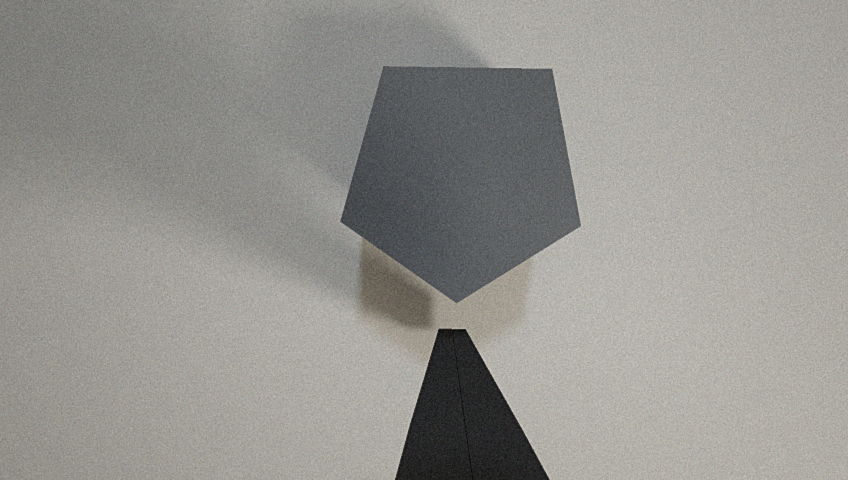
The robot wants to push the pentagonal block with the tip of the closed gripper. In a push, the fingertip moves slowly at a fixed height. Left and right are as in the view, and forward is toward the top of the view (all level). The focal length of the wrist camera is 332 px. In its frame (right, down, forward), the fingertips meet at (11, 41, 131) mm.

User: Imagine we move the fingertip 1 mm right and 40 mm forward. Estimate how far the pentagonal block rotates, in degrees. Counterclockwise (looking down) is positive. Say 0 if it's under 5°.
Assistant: 0

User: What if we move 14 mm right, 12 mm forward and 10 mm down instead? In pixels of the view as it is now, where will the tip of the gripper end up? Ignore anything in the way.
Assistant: (484, 303)

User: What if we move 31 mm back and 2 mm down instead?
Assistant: (449, 405)

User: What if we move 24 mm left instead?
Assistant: (391, 344)

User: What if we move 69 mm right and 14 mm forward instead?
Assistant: (634, 314)
